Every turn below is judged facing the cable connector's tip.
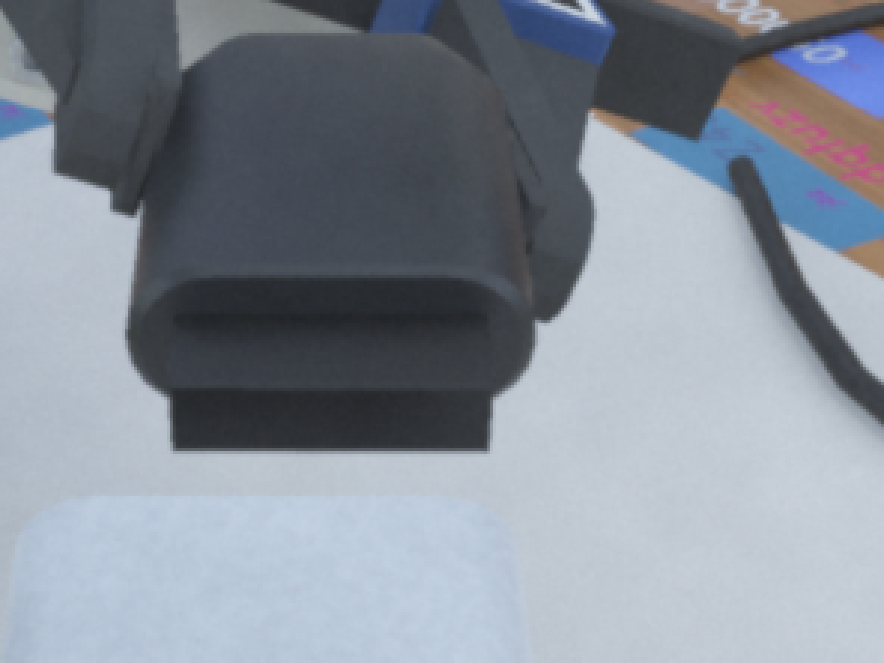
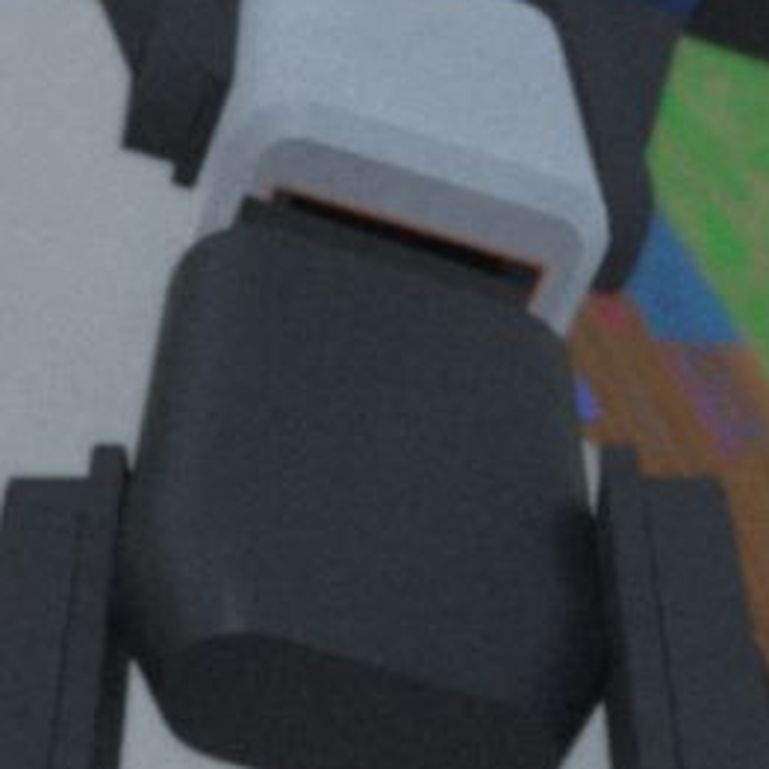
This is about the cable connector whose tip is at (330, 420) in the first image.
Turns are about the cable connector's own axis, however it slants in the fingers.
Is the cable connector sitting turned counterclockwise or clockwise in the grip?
Counterclockwise
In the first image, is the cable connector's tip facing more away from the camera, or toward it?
Toward
